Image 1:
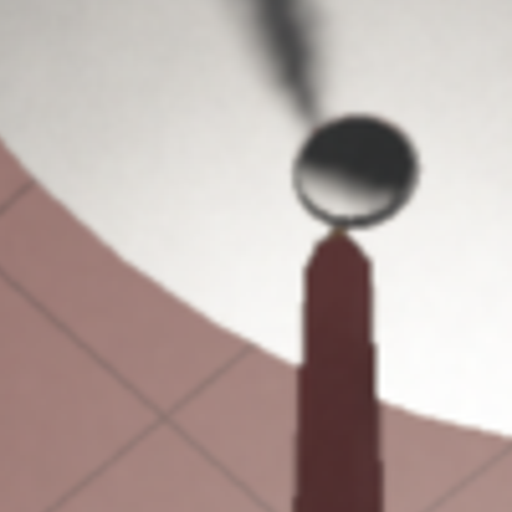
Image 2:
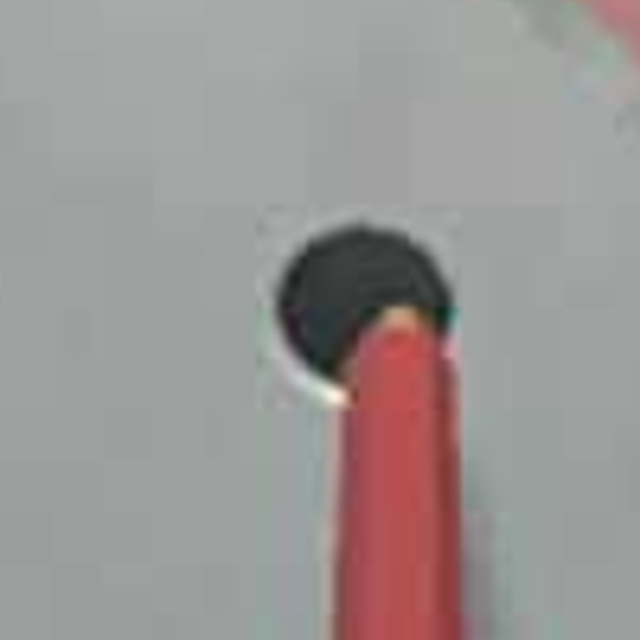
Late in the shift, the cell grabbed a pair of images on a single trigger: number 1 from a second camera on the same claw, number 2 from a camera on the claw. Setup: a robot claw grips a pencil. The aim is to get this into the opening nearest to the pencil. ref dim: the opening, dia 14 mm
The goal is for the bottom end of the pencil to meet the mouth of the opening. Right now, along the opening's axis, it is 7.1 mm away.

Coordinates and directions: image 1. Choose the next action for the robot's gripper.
Swing the pencil's back end 4 deg to the right and 6 deg away from the viewer, pivoting on its leading end. Shift the pencil 3.5 mm to the right and 3.0 mm toward the viewer. Then push it straight in.
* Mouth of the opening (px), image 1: (356, 172)
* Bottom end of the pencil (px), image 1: (337, 227)
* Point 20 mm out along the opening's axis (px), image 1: (374, 249)
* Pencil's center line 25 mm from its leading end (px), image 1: (338, 315)
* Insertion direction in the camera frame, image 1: [-0.08, -0.48, 0.87]
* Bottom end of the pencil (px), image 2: (399, 307)
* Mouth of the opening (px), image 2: (362, 315)
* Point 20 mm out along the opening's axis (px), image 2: (337, 399)
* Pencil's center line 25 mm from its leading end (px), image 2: (399, 449)
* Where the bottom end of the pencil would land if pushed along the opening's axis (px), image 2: (406, 279)
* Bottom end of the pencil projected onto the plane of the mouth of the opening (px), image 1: (332, 200)

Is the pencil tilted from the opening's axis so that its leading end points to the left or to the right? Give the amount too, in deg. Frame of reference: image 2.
6 deg left

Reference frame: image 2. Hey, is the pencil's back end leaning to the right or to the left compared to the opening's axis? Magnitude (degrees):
6 deg right
